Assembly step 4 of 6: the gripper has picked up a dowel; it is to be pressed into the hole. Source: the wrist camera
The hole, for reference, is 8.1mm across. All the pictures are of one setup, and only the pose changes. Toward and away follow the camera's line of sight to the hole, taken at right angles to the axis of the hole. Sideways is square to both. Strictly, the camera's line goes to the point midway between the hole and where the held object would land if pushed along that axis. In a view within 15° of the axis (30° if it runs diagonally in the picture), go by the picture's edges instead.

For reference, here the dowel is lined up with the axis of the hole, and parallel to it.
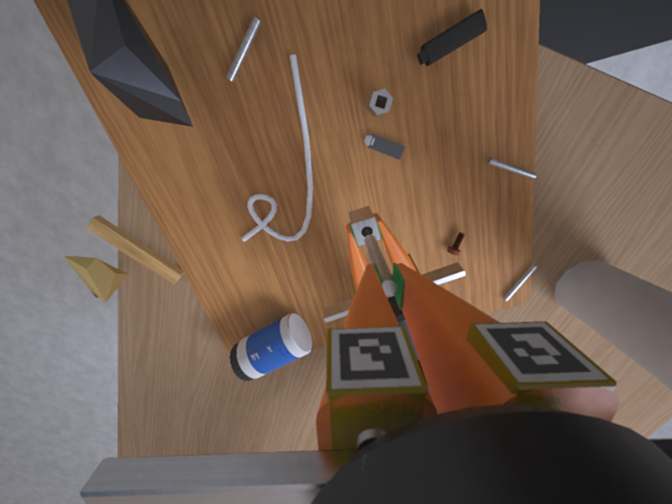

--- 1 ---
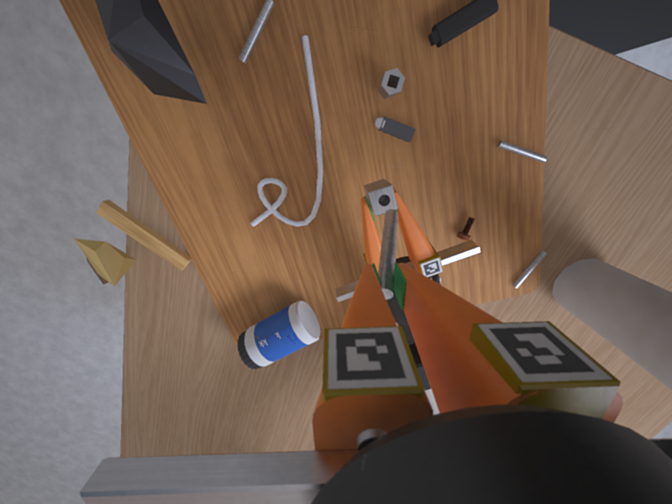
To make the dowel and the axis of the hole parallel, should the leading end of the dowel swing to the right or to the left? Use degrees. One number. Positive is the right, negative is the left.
-12

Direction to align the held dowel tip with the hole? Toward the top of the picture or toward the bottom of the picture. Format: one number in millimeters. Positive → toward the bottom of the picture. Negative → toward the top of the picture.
-3

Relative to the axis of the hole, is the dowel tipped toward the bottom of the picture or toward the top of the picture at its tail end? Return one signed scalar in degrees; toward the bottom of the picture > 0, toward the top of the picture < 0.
23

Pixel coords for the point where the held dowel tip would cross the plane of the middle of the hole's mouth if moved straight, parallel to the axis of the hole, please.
(383, 204)

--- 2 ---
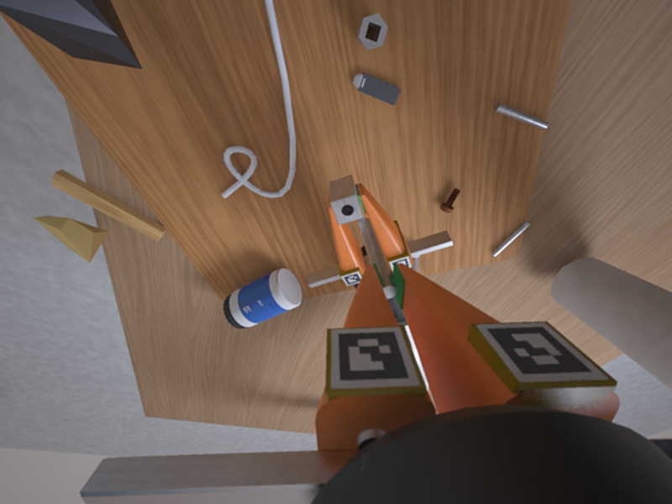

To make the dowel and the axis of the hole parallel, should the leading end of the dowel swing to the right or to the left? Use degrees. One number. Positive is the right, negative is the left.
4

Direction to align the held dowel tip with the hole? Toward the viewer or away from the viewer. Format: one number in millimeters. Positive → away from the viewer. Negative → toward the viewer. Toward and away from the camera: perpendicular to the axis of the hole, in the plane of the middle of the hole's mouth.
-5

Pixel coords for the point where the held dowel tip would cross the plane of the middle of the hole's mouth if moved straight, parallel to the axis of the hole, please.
(363, 214)

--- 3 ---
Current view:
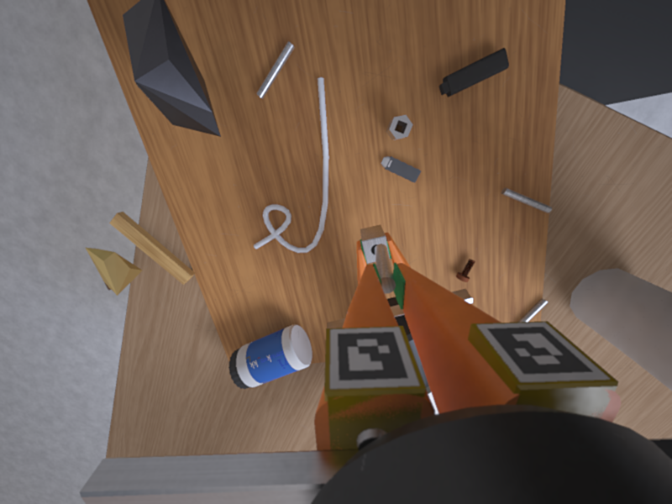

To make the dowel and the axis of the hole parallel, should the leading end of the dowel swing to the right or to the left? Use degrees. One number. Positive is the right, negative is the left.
-3

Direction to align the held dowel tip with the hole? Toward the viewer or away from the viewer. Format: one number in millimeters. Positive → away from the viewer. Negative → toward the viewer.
5

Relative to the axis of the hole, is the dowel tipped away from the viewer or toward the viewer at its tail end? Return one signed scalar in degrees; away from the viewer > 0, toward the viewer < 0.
-5

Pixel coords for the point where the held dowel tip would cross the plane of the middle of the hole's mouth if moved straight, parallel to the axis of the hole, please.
(378, 242)

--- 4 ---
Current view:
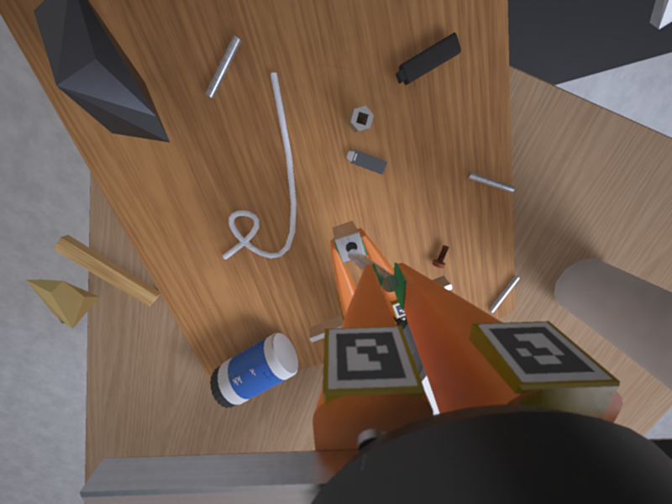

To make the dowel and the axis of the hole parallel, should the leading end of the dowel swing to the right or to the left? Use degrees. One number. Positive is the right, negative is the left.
11

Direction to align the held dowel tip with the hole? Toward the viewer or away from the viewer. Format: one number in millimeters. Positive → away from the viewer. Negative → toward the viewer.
-2

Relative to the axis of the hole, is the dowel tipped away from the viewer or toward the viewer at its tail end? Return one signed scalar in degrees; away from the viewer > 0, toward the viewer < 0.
-5

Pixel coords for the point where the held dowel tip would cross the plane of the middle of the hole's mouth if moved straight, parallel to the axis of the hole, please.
(351, 249)

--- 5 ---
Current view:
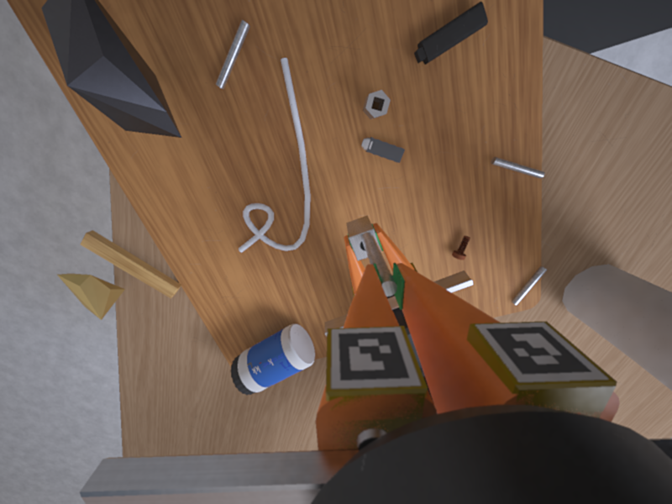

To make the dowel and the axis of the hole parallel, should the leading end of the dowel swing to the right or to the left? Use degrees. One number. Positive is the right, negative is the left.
1

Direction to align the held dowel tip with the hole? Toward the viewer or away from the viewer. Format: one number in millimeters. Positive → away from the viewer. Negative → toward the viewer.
5

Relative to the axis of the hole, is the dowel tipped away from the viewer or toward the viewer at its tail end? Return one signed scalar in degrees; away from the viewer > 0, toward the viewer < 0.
3

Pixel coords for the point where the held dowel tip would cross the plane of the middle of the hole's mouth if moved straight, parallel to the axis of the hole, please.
(367, 236)

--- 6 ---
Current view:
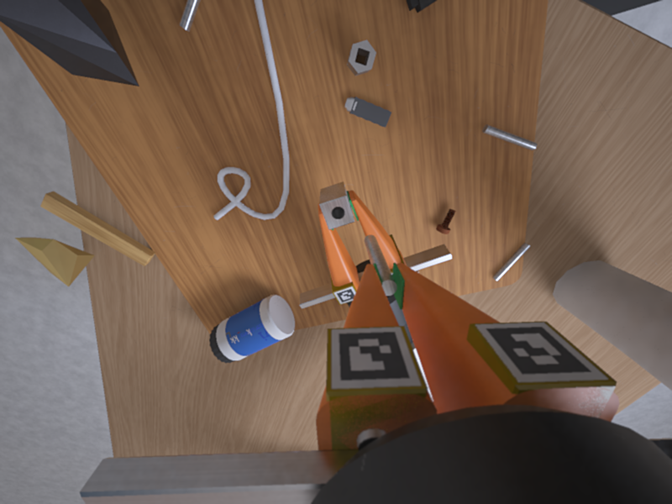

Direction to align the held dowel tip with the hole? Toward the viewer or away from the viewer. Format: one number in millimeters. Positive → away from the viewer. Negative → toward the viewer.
-22

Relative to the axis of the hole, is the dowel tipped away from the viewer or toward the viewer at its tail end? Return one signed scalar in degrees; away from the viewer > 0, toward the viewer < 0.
-6

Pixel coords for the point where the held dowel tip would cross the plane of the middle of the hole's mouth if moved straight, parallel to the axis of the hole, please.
(370, 240)

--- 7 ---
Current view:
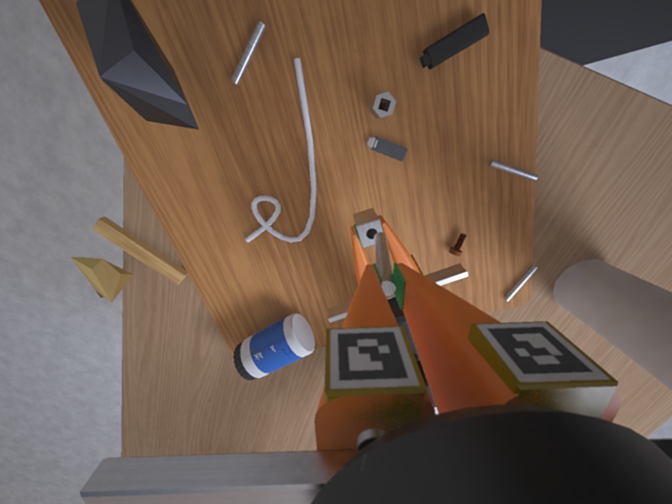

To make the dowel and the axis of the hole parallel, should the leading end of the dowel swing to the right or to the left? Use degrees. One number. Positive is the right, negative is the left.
-7

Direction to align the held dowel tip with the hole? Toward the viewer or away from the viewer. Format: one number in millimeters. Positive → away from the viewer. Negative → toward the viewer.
3

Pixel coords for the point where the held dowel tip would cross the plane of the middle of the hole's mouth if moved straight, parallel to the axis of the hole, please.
(375, 228)
